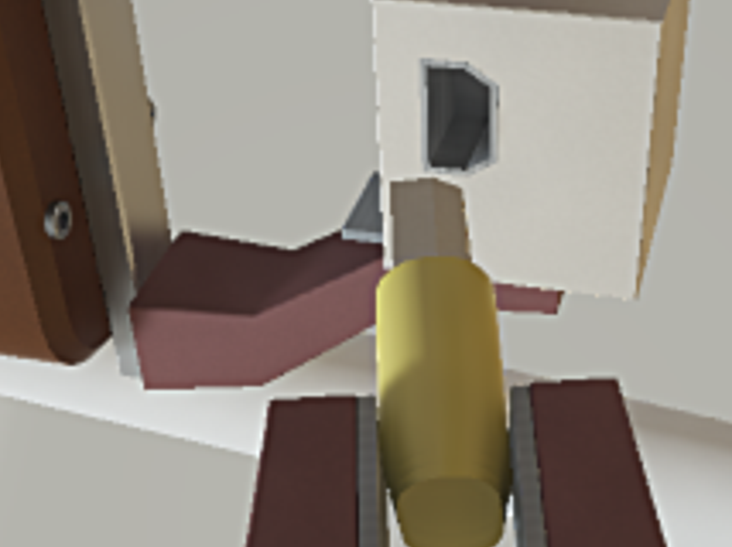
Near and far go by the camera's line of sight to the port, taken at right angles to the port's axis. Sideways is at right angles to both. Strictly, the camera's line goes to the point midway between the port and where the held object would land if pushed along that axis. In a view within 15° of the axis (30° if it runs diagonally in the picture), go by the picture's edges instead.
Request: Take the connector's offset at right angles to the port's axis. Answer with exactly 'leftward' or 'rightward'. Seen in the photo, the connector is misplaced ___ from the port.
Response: rightward

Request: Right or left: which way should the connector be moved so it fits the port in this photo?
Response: left

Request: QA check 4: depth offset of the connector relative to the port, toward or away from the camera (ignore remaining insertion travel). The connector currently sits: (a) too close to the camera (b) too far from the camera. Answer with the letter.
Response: a

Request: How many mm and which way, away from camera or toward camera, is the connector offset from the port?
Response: 2.1 mm toward the camera.

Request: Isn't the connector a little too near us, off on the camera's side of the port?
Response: Yes

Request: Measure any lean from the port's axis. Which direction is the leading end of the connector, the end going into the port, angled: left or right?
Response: left

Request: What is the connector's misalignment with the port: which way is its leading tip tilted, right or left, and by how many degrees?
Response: Left, 19 degrees

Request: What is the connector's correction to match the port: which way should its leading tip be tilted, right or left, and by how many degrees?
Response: Right, 19 degrees

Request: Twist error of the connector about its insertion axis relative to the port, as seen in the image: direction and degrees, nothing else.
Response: counterclockwise 5°

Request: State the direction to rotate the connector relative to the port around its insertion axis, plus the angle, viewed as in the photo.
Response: clockwise, 5°

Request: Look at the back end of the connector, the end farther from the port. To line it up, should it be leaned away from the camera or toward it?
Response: Toward it

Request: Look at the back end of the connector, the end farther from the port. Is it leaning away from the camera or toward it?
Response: Away

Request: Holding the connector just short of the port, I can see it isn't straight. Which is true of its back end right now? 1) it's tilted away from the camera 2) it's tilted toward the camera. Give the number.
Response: 1
